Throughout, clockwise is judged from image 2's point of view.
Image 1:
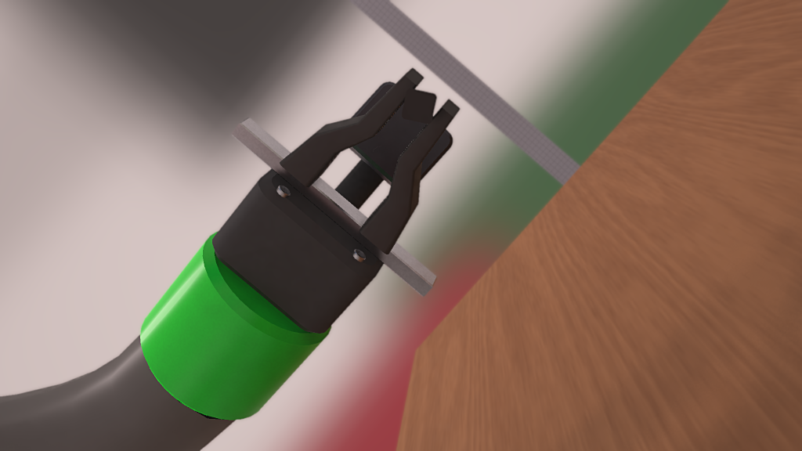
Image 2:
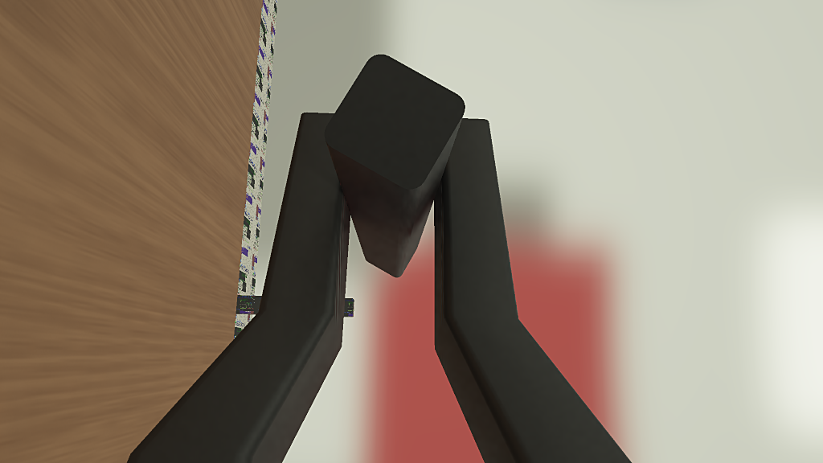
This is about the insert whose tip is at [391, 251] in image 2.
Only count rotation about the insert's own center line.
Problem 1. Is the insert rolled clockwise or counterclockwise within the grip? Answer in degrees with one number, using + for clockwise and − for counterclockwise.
28
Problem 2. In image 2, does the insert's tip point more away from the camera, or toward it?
away
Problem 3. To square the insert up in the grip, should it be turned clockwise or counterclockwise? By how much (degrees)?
28 deg counterclockwise
